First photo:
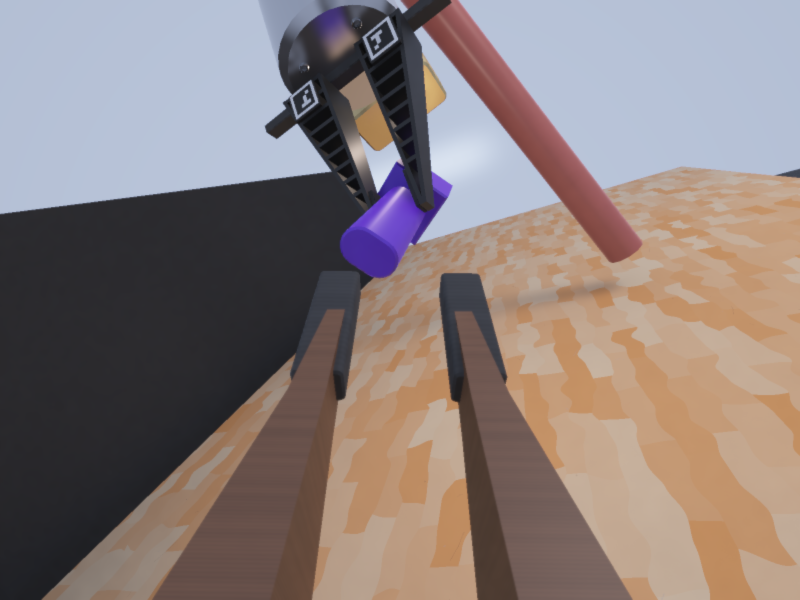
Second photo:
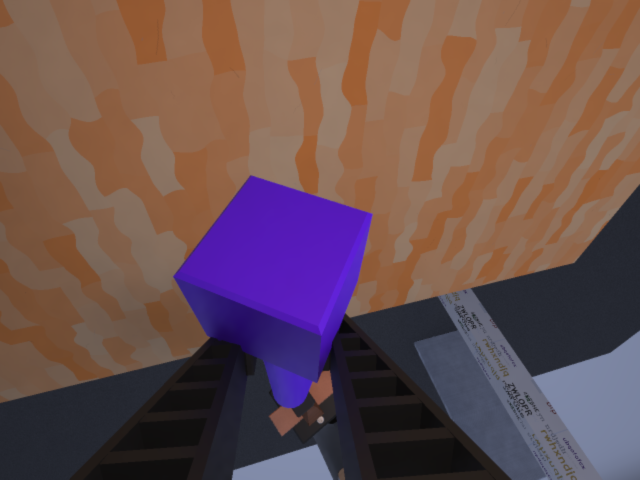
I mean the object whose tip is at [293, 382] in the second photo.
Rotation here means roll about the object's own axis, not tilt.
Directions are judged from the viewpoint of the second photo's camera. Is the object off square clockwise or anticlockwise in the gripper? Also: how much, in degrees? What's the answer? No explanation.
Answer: clockwise, 26°
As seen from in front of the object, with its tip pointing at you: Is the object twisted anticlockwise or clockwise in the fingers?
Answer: anticlockwise
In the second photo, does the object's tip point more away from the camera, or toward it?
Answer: away
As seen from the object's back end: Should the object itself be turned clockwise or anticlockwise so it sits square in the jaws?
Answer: anticlockwise
